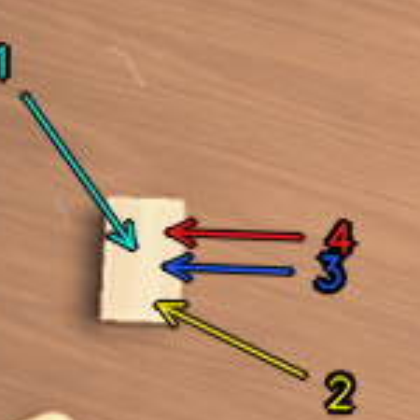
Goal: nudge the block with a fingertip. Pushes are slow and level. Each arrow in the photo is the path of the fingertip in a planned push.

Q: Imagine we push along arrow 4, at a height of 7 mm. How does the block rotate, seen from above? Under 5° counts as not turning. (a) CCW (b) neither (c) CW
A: a
